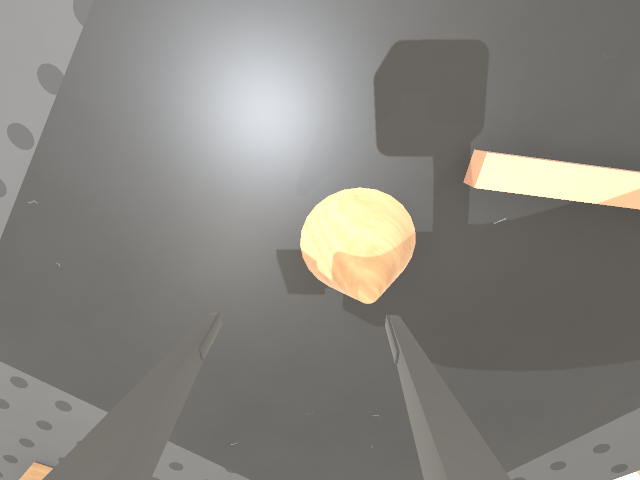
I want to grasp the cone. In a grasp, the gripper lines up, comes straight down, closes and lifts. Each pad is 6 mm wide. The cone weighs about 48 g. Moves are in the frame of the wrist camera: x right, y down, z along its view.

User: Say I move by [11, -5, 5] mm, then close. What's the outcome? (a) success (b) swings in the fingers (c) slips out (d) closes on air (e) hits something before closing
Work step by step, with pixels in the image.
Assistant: Open fingertips: [251, 302] and [408, 303]
Their height above the table: 63 mm
Way in: clear.
Between the pads: nothing. They close 10 mm short of it.
Answer: d

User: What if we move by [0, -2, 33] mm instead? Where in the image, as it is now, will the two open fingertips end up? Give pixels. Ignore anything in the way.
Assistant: [244, 296] and [370, 297]

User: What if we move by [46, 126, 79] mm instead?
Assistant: [330, 473] and [426, 475]

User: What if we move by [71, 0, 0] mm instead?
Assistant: [401, 318] and [568, 320]

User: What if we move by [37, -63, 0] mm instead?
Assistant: [314, 157] and [480, 156]

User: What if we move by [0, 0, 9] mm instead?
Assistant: [228, 312] and [380, 314]

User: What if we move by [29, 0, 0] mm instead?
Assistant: [294, 318] and [459, 320]
